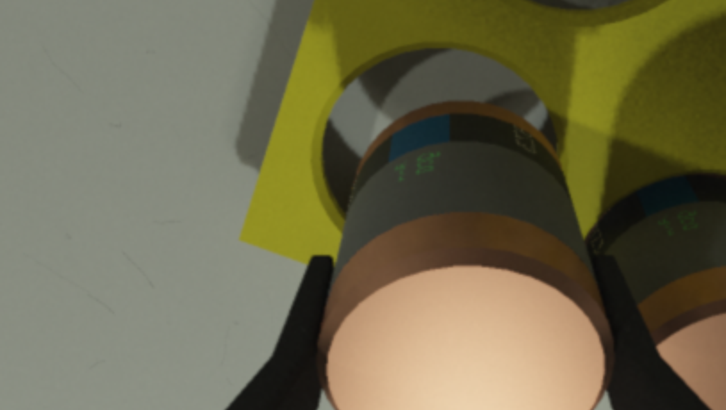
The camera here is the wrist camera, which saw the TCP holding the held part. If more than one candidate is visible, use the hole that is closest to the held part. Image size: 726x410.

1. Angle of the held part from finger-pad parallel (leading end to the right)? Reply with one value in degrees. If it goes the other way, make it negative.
0
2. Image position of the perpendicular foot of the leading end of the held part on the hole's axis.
(438, 187)
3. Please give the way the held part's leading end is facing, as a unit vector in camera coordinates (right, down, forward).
[0.00, -0.62, 0.79]
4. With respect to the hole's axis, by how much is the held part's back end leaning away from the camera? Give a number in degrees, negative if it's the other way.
-1
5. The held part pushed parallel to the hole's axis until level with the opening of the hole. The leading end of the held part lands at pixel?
(459, 184)
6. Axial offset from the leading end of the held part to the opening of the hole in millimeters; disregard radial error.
7.1 mm
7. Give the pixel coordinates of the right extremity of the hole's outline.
(559, 174)
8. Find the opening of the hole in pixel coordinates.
(439, 172)
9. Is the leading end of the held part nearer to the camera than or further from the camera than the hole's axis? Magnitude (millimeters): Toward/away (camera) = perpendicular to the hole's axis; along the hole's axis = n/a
further, 3.2 mm
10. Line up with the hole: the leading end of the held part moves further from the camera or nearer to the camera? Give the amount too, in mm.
nearer, 3.2 mm
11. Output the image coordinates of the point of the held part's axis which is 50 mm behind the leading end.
(464, 339)
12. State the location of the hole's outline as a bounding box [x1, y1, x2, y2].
[319, 51, 558, 269]
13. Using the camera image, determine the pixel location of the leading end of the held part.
(459, 199)
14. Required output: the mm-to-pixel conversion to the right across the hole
4.2
